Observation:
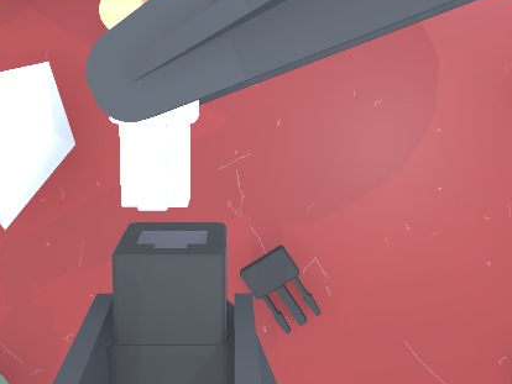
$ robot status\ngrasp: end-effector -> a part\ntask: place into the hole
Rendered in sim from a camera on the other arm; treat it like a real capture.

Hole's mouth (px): x=173, y=237
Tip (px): x=157, y=202
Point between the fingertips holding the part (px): x=125, y=89
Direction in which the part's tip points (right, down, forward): [0.00, 0.99, 0.16]
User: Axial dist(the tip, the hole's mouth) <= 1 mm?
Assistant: No
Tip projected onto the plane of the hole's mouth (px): x=157, y=237
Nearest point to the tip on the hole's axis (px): x=172, y=202
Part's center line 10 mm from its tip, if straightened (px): x=155, y=148
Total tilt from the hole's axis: 0°
